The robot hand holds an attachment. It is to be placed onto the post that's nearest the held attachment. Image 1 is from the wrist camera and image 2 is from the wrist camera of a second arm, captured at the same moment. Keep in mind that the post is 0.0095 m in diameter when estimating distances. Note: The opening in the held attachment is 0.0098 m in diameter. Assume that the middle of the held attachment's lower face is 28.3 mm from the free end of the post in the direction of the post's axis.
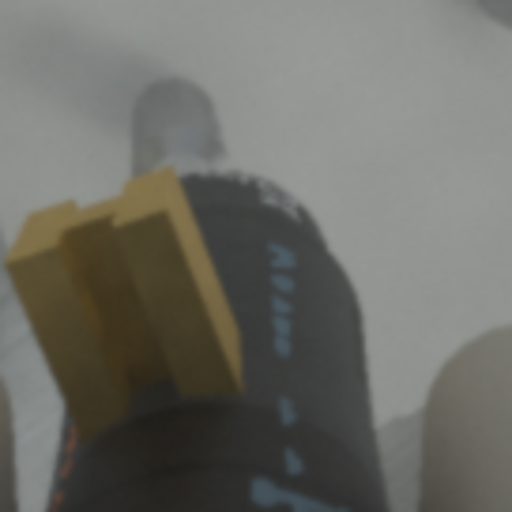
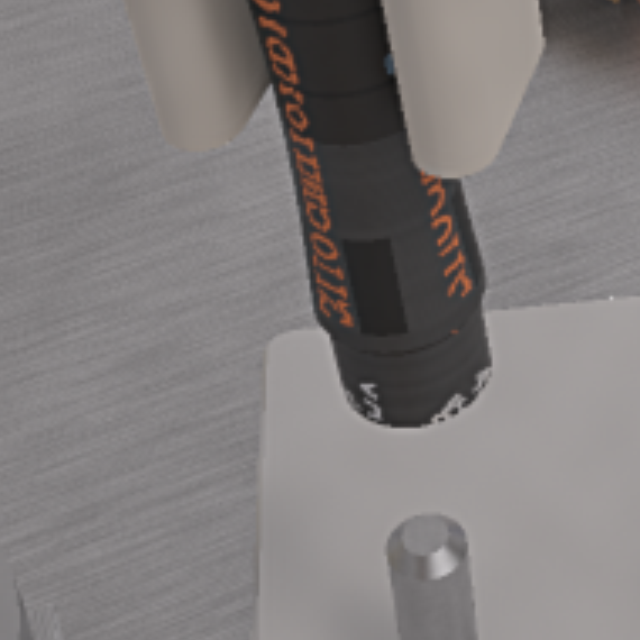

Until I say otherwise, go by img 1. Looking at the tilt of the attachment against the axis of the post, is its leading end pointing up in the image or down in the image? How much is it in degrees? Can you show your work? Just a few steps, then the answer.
Leading end at (218, 277)
30 mm back along its center line: (218, 467)
If it were straight, that would be at (255, 465)
The difference has a component of 1.7 px down in the image
At about 17.49 px/mm, that's 1.7 / 17.49 = 0.1 mm
Its back end leans asin(0.1 / 30) = 0° that way
Final answer: 0°
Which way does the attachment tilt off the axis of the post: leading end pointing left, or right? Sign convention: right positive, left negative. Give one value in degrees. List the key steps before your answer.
Leading end at (218, 277)
30 mm back along its center line: (218, 467)
If it were straight, that would be at (255, 465)
The difference has a component of 37.6 px left
At about 20.33 px/mm, that's 37.6 / 20.33 = 1.8 mm
Its back end leans asin(1.8 / 30) = 3° that way, so its leading end points right
Final answer: 3
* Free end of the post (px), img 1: (182, 180)
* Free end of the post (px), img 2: (425, 535)
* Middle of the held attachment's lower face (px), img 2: (417, 372)
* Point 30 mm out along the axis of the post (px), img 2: (402, 359)
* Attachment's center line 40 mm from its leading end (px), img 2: (356, 83)
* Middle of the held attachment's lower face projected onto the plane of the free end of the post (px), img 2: (438, 537)
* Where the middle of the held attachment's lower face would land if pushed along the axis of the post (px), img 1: (199, 180)
